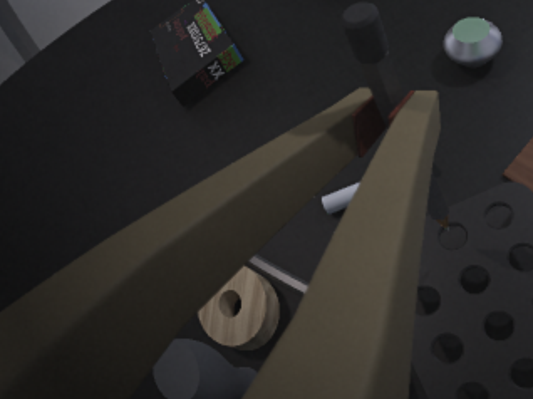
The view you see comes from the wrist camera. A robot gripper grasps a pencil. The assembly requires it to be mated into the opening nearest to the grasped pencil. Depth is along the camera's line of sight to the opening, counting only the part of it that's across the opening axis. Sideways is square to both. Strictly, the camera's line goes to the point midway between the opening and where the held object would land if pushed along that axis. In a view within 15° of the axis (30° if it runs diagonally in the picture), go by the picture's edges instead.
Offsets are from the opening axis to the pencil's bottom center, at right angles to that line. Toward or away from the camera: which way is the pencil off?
Toward the camera
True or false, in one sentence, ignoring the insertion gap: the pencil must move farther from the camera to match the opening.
True, it must move farther from the camera.
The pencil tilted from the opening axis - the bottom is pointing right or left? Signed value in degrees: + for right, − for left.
0
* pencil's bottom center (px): (447, 229)
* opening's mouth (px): (452, 235)
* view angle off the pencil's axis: 23°
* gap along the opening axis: 18.0 mm
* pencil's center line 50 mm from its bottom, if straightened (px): (424, 180)
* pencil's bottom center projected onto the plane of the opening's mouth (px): (454, 241)
